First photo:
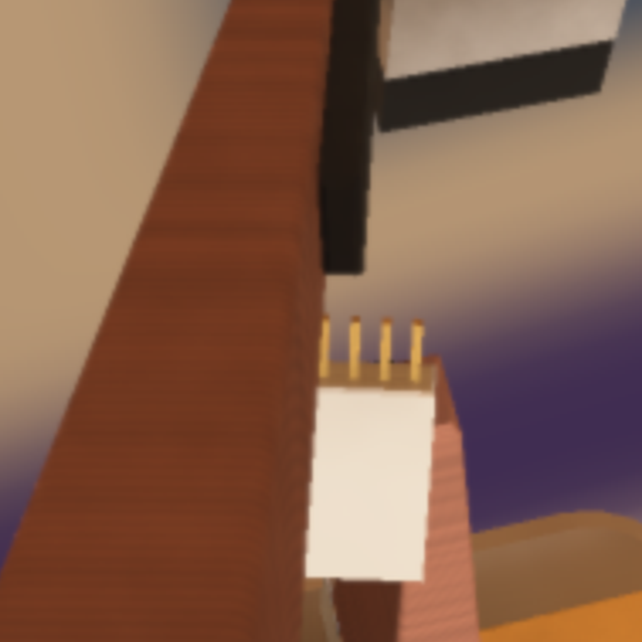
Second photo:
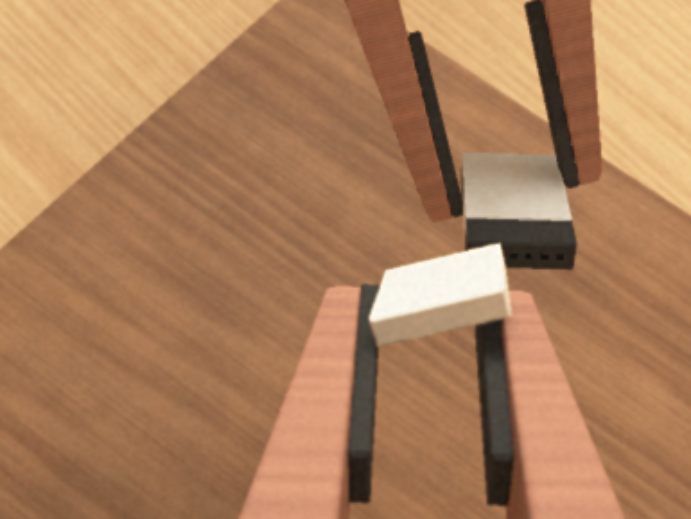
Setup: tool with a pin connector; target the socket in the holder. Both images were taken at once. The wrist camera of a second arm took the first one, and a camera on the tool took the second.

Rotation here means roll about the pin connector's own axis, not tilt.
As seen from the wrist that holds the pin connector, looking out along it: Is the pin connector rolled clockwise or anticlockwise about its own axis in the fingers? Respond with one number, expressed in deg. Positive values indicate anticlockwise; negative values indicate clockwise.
+16
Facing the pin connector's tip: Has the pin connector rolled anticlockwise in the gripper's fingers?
no
